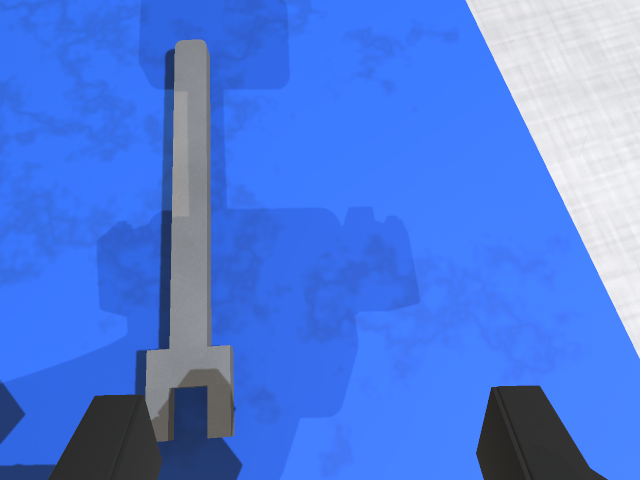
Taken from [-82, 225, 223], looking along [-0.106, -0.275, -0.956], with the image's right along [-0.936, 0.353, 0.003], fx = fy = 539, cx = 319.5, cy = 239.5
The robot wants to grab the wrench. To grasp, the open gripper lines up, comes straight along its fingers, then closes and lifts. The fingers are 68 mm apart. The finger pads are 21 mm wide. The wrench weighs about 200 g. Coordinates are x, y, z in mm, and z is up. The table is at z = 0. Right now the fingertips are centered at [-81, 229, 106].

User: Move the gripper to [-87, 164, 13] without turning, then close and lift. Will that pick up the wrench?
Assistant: No

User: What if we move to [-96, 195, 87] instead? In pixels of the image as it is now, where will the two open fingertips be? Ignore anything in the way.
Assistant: [197, 276] and [459, 271]

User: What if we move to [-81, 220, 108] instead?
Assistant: [139, 387] and [467, 379]

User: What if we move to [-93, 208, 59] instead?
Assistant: [218, 341] and [443, 336]
